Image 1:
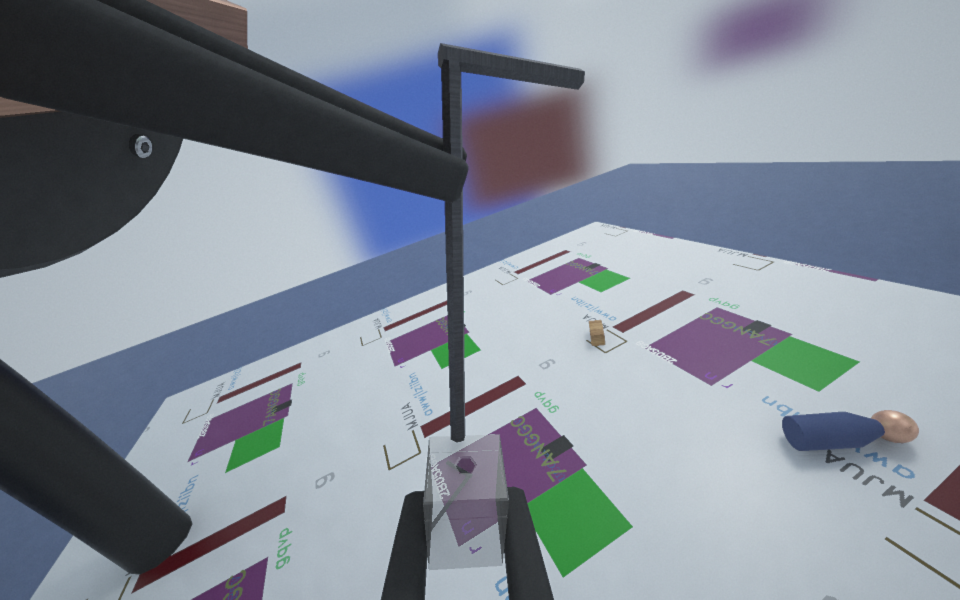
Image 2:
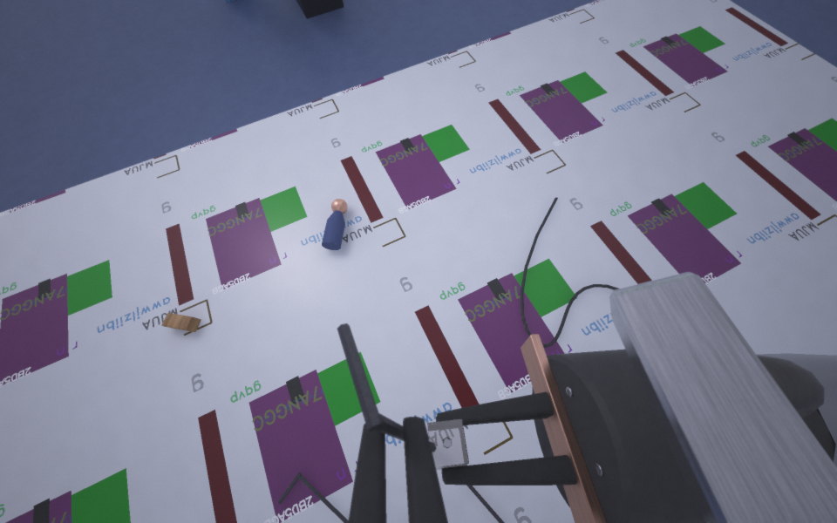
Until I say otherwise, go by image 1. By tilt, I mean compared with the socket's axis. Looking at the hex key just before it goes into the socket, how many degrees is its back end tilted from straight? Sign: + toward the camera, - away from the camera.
-10°

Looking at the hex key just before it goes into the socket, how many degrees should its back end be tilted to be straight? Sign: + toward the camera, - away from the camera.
+10°

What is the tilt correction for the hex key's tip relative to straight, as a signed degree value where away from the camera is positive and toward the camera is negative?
+10°

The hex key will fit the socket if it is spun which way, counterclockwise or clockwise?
clockwise

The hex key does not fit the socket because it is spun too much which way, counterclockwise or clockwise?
counterclockwise

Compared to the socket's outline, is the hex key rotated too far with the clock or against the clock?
against

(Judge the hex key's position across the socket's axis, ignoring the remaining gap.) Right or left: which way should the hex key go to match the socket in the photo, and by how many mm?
Right, 1.8 mm

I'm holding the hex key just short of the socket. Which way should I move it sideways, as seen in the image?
Right.

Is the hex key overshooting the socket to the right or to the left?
left

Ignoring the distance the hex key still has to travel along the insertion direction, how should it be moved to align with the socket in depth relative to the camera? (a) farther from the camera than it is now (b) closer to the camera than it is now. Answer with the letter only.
b
